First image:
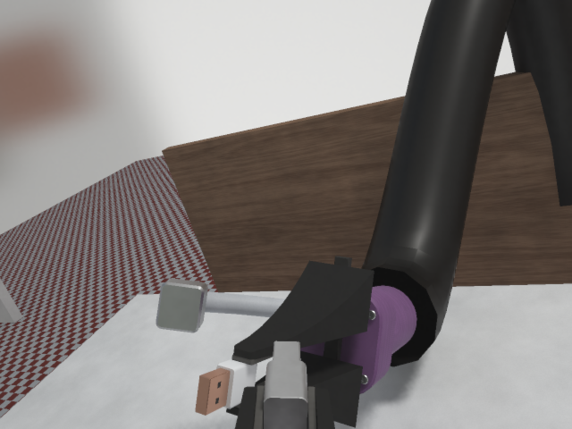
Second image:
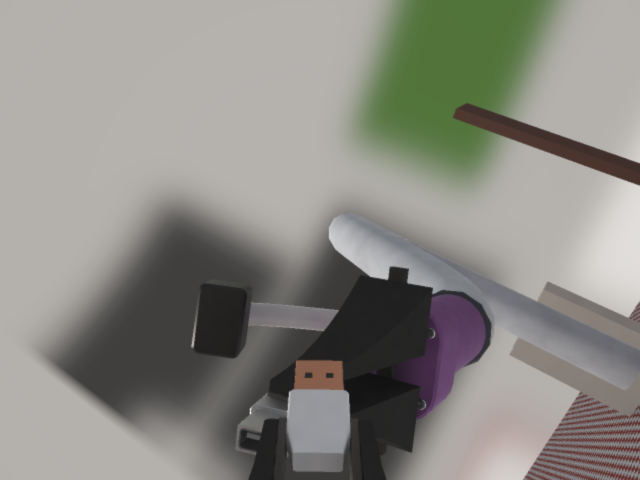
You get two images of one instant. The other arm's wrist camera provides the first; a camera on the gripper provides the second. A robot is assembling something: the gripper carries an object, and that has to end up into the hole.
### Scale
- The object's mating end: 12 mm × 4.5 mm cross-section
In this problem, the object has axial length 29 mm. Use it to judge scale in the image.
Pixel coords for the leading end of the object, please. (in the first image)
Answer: (202, 395)
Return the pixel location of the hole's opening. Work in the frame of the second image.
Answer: (260, 442)
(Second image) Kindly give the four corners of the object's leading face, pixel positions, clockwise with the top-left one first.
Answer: (296, 359), (342, 360), (341, 373), (296, 372)
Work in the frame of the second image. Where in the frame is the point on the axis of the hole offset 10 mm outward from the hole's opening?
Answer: (247, 457)
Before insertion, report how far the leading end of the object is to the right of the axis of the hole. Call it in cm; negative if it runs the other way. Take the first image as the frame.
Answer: -2.42
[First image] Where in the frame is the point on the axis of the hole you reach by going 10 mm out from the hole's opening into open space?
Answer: (286, 347)
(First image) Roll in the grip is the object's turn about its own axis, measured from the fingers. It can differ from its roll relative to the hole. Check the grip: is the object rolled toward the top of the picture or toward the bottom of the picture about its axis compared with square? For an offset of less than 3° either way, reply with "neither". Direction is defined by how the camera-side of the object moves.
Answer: neither
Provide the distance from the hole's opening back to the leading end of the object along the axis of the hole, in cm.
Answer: 0.69
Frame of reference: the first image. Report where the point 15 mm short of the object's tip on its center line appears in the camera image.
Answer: (228, 384)
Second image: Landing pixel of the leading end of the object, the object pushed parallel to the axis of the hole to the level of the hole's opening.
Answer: (325, 360)
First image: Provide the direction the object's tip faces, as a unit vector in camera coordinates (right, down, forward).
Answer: [-0.44, -0.08, -0.89]
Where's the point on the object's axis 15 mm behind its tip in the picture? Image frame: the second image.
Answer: (318, 410)
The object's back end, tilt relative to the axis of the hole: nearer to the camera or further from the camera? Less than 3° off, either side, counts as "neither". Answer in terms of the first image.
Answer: Further
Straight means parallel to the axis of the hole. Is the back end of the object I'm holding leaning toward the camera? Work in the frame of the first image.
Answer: No.
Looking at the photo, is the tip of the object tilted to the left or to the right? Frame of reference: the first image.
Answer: To the left.
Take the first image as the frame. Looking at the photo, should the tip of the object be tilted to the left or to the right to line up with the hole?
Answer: To the right.
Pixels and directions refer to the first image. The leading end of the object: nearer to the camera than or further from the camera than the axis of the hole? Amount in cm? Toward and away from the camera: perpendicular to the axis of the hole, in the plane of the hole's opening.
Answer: 2.00 cm further
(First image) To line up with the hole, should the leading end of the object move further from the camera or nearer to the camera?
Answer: Nearer
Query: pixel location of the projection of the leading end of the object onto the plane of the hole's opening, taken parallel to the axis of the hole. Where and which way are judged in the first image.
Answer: (198, 408)
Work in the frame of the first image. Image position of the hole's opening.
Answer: (286, 364)
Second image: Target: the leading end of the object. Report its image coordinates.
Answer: (319, 366)
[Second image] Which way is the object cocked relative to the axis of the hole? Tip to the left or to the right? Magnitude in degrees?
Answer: 13° left
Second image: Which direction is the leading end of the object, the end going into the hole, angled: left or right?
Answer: left
